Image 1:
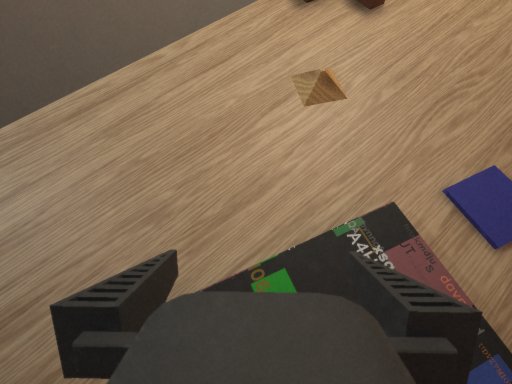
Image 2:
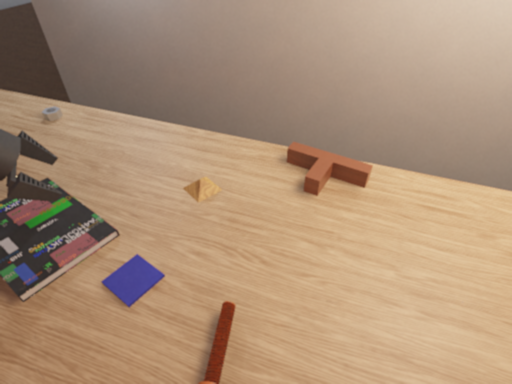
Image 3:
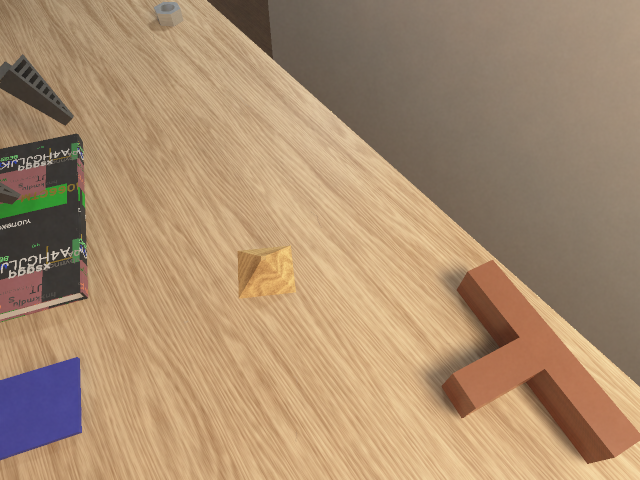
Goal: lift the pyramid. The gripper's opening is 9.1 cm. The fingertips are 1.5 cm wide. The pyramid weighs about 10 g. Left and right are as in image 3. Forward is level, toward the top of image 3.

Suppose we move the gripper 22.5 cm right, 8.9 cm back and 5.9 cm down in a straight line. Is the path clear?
No.
